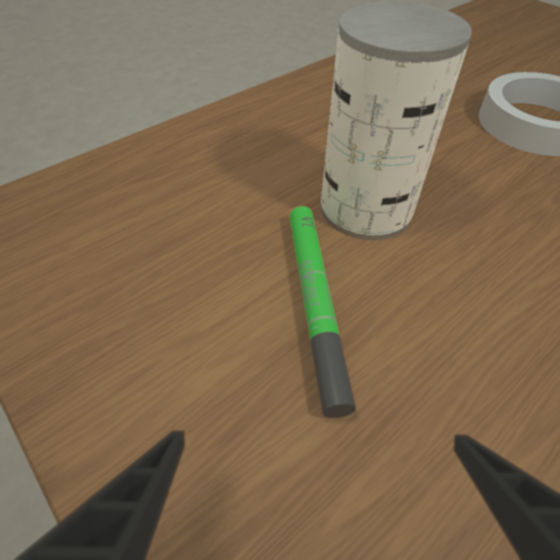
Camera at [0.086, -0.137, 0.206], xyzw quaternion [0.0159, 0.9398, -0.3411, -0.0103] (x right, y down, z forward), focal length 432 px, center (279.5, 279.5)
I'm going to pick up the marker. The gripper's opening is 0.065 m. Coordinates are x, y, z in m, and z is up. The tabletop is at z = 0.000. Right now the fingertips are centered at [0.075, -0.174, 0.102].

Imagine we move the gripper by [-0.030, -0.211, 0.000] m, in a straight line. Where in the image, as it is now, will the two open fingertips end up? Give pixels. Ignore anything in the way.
[279, 57] and [396, 58]

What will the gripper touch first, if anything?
The can
